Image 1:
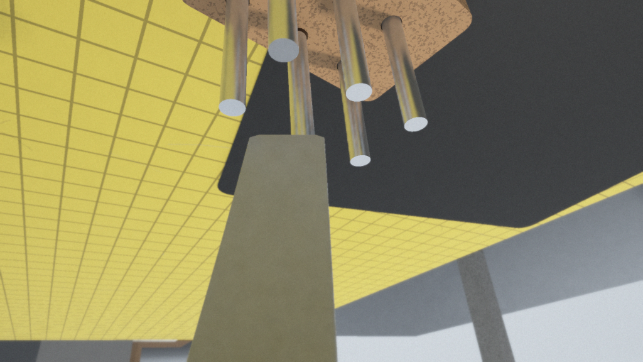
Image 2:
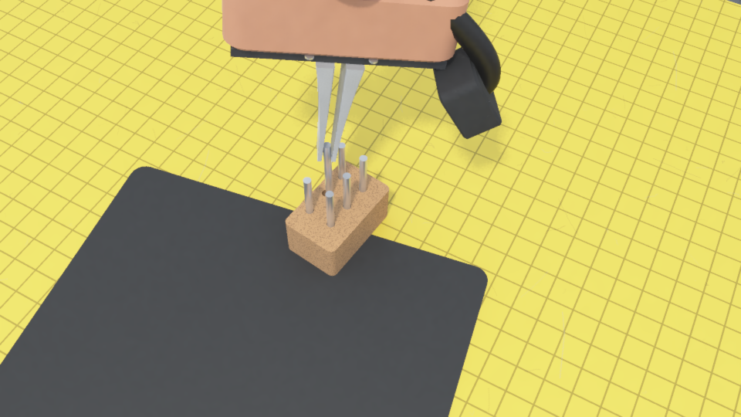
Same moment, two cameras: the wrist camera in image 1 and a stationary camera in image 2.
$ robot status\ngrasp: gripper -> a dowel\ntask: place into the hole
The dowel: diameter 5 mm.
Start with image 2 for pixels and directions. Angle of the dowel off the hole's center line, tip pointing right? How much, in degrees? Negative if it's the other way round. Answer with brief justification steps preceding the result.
Tip at (329, 189)
30 mm back along its center line: (327, 160)
If it were straight, that would be at (328, 160)
The difference has a component of 0.5 px left
At about 1.61 px/mm, that's 0.5 / 1.61 = 0.3 mm
Its tail end leans asin(0.3 / 30) = 1° that way, so its tip points right
Answer: 1

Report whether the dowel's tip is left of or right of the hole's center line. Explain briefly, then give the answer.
Tip at (329, 189), hole at (326, 193)
Gap along the axis ≈ 3.5 mm
Pushed straight in, it lands at (329, 192)
Its miss has a component of 3.4 px right
Scale that way ≈ 1.52 px/mm
Offset = 3.4 / 1.52 = 2.2 mm
Answer: right
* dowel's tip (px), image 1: (296, 38)
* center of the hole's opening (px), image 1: (297, 36)
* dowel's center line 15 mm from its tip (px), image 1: (299, 83)
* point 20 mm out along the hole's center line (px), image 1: (301, 95)
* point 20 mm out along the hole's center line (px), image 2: (325, 174)
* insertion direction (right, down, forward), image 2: [-0.02, 0.57, 0.82]
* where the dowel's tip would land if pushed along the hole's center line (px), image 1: (295, 29)
